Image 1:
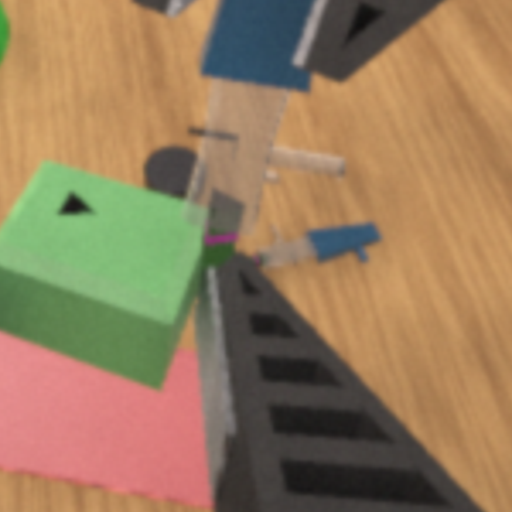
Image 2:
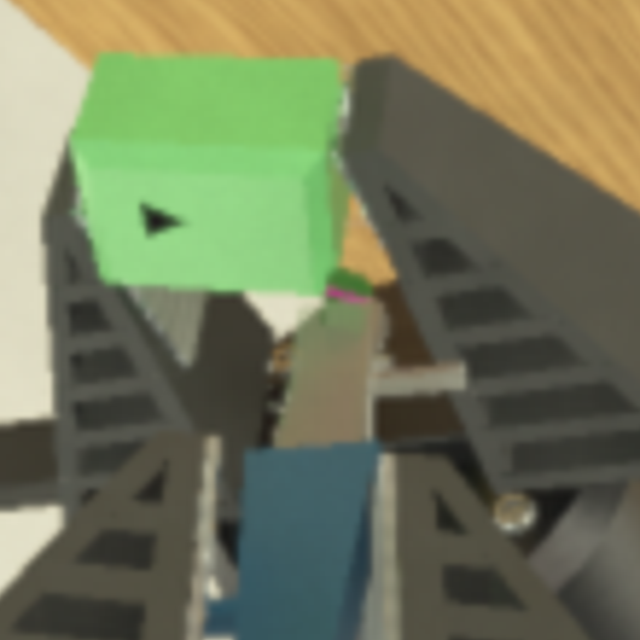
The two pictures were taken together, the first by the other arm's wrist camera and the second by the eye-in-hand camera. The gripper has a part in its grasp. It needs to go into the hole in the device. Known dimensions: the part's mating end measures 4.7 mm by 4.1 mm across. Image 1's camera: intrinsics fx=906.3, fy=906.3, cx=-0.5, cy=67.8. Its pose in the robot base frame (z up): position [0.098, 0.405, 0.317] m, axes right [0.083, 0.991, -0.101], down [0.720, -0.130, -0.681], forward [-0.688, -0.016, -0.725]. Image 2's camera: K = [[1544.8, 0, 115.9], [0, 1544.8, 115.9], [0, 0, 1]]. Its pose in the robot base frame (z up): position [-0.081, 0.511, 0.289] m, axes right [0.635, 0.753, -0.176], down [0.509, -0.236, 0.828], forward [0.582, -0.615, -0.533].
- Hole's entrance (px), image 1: (74, 206)
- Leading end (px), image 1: (208, 264)
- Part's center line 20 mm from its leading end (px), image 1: (239, 132)
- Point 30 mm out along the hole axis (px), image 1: (85, 29)
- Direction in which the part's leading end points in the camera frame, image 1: [-0.08, 0.89, 0.44]
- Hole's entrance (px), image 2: (158, 220)
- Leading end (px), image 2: (348, 274)
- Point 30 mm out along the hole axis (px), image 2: (97, 455)
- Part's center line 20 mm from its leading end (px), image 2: (328, 407)
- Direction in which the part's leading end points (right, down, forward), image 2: [0.22, -0.55, 0.81]
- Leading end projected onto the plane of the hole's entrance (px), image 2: (350, 261)
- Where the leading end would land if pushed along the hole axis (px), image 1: (206, 274)
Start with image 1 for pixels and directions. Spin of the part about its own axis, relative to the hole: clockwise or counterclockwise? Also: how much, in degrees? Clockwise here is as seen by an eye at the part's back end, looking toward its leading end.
Unclear from this view: somewhere between 12° clockwise and 22° counterclockwise. I'd look again from closer, or from another side.
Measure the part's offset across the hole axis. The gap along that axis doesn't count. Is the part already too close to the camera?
Yes
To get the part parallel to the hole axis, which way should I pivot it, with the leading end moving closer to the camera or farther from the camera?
Farther
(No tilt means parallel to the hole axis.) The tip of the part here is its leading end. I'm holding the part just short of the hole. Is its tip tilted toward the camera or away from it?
Toward the camera.
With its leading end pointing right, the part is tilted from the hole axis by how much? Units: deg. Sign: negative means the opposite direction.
-3
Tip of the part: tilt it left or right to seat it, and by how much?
Right by 3°
